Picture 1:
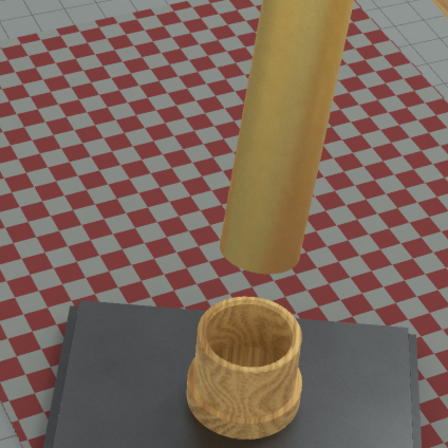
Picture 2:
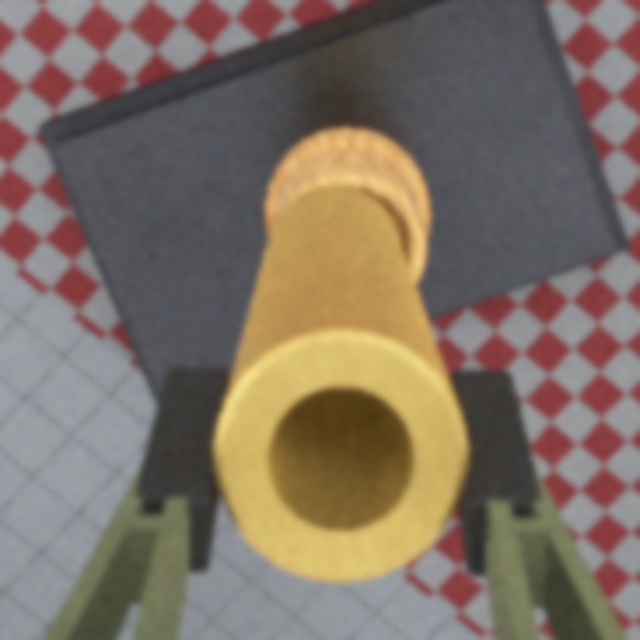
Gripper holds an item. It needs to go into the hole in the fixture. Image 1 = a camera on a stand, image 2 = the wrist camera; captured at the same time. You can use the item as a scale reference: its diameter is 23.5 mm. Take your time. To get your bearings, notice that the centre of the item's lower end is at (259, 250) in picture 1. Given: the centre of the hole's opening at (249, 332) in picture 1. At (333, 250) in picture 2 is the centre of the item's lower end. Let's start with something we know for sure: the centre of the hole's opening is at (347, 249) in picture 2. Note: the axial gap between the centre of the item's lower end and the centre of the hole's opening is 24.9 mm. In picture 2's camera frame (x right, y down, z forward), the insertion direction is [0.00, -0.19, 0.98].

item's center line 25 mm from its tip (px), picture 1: (273, 177)
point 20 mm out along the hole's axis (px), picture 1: (254, 284)
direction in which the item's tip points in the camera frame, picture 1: [-0.15, 0.83, 0.54]
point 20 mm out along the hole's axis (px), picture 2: (347, 286)
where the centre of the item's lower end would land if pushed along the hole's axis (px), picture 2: (334, 206)
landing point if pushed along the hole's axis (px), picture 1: (253, 310)
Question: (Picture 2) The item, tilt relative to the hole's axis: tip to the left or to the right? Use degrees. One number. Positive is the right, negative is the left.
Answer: -1
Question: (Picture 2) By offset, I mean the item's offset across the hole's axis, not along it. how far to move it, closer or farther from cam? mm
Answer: farther, 8.9 mm
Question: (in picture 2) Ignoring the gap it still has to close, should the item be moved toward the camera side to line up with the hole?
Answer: No
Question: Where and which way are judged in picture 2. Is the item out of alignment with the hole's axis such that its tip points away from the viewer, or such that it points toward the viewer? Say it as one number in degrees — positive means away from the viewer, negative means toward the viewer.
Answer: +11
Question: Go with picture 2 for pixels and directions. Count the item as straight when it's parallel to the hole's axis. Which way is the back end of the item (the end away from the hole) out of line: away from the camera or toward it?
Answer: Toward it
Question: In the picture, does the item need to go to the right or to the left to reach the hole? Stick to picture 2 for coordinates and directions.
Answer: It needs to go to the right.
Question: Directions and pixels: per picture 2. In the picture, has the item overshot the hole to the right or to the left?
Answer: It has overshot to the left.
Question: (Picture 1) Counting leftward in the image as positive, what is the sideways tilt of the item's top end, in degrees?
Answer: -4°
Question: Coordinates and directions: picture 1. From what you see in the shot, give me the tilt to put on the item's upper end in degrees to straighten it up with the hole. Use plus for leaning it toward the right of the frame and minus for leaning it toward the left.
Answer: -4°
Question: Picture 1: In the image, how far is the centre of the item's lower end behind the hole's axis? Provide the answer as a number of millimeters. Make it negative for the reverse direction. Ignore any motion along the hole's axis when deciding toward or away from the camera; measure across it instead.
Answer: +9.2
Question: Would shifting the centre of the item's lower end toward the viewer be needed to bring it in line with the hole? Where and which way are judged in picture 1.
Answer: yes
